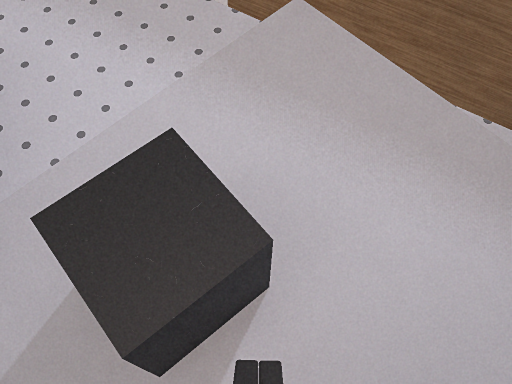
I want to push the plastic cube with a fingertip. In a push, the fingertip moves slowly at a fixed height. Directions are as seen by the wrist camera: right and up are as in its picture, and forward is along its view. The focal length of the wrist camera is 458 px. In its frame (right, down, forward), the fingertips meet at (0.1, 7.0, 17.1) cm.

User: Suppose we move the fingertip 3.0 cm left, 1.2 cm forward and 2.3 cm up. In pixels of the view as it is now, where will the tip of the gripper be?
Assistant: (182, 308)

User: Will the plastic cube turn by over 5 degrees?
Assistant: Yes
